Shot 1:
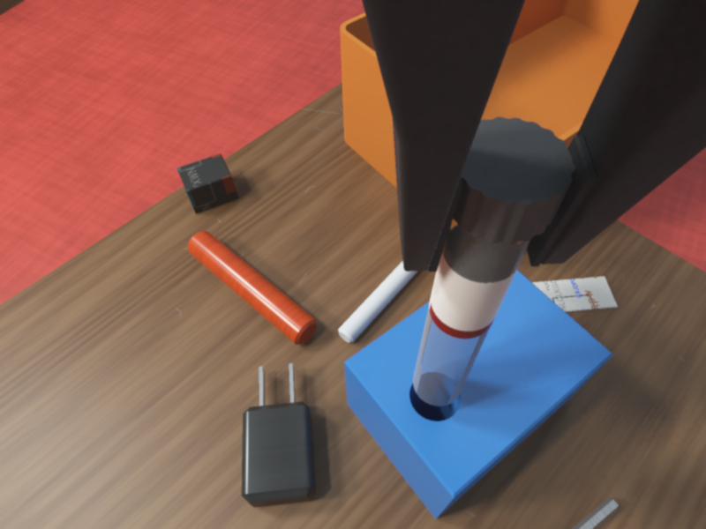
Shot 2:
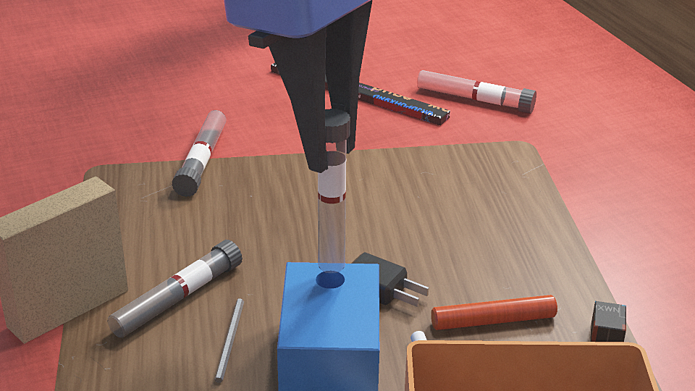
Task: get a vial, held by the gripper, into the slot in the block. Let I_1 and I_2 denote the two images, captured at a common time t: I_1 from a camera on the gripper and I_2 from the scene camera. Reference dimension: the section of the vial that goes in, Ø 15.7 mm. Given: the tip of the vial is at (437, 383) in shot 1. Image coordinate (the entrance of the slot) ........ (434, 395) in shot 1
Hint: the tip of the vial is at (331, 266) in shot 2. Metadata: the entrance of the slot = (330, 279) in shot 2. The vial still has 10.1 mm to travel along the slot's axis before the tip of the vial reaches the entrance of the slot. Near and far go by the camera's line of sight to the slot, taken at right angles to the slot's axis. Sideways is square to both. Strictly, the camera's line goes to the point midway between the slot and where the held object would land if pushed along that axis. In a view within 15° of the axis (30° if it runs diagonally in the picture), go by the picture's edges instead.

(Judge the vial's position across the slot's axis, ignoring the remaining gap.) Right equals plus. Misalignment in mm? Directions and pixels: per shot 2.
0.8 mm
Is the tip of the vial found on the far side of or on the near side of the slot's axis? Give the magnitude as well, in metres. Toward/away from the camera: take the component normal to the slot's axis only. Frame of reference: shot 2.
Near side, 0.0001 m
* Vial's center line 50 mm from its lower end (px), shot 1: (461, 308)
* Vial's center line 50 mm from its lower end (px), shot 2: (331, 195)
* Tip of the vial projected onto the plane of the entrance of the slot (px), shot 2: (331, 279)
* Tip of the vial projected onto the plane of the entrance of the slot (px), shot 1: (433, 394)
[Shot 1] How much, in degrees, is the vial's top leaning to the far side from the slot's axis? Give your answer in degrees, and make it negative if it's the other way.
0
